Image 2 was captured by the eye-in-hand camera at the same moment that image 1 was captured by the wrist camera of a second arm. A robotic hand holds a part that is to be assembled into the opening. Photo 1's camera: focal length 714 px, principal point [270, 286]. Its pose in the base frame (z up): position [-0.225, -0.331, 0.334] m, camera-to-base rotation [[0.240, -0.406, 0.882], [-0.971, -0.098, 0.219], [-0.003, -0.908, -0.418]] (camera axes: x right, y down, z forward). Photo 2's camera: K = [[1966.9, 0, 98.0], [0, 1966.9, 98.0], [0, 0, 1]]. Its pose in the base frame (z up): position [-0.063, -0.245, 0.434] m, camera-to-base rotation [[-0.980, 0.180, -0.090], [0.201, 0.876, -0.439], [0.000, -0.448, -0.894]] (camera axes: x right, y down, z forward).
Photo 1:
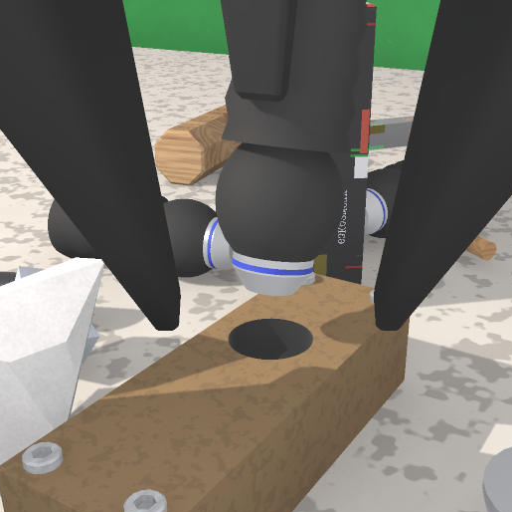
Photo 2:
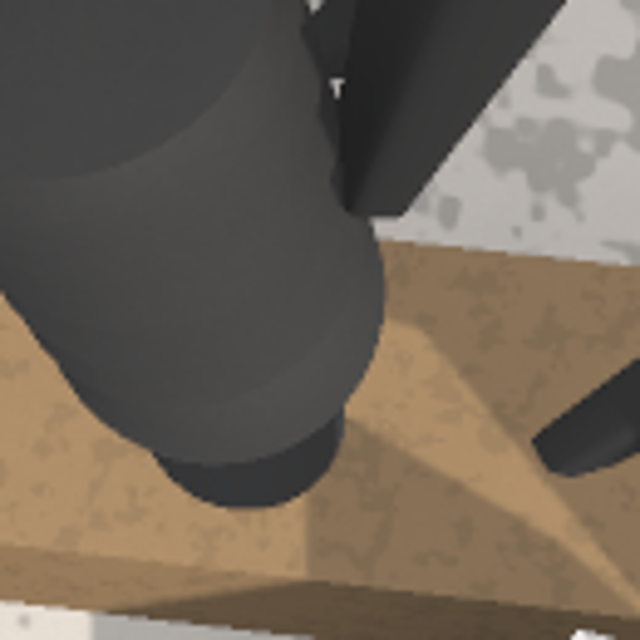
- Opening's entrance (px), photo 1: [270, 338]
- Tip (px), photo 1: [269, 289]
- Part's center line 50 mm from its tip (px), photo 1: [296, 51]
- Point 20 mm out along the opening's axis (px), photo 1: [270, 255]
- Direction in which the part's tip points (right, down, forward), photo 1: [-0.11, 0.97, 0.22]
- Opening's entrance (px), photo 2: [243, 409]
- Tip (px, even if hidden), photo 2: [252, 369]
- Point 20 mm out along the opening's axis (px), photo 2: [258, 336]
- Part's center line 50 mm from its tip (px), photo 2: [128, 120]
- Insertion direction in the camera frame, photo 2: [0.00, 0.45, 0.89]
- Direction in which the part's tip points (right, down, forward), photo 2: [0.23, 0.45, 0.86]
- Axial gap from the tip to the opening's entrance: 12.0 mm
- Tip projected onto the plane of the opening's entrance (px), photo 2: [243, 411]
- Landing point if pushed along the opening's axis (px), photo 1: [269, 337]
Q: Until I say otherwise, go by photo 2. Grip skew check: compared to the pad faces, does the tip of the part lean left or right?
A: Right
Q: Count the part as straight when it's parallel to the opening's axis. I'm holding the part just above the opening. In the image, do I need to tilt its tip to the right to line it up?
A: No
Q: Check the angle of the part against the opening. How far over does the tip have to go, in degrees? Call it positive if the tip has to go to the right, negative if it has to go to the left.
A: -13°
